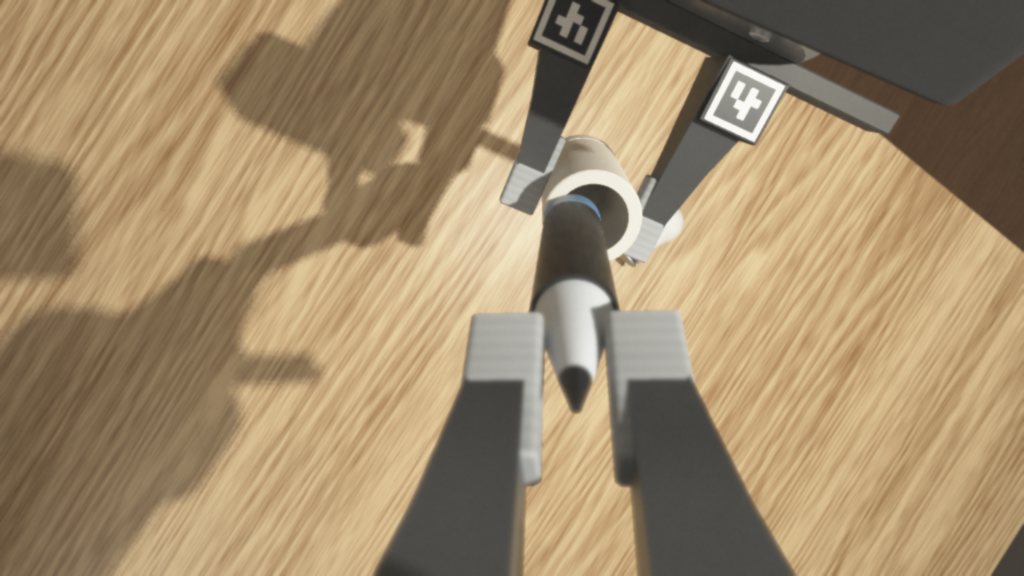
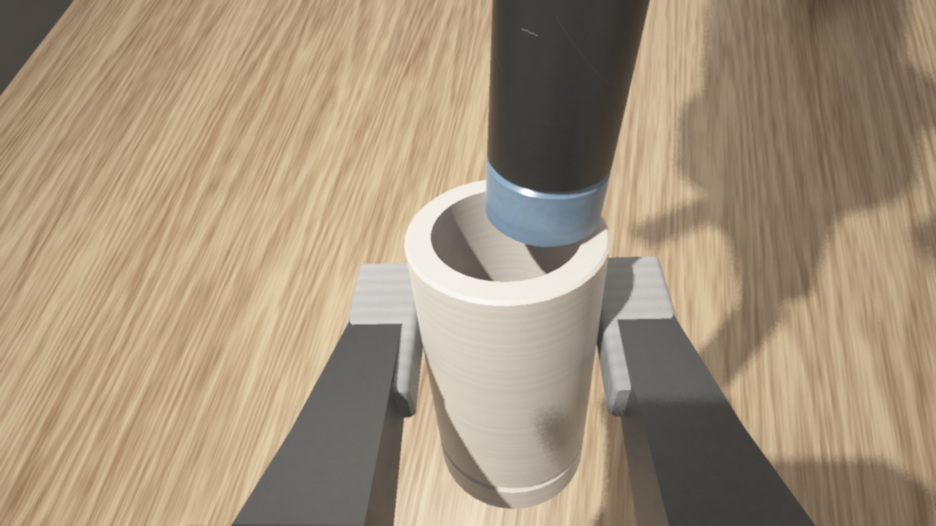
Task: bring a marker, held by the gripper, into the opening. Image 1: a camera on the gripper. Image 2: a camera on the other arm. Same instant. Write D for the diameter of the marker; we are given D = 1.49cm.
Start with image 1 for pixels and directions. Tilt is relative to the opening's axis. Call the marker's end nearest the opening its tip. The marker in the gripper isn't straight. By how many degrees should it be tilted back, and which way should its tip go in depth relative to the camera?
5°, tip toward the camera
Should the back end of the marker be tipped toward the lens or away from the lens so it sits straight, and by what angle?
Away from the lens, 5°
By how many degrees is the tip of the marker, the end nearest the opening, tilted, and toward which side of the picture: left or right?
2° to the right
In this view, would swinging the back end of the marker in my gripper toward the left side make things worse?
Yes
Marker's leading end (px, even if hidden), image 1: (571, 221)
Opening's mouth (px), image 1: (591, 219)
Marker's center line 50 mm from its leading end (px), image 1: (573, 288)
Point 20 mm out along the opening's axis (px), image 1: (599, 246)
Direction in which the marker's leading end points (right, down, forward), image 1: [0.08, -0.35, 0.93]
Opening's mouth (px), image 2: (505, 230)
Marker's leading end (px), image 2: (541, 214)
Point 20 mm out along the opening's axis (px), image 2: (501, 78)
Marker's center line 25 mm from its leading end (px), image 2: (567, 14)
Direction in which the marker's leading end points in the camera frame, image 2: [-0.01, 0.73, 0.69]
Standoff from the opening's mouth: 0.7 mm
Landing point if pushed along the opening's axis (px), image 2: (541, 218)
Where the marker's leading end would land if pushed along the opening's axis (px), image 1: (571, 220)
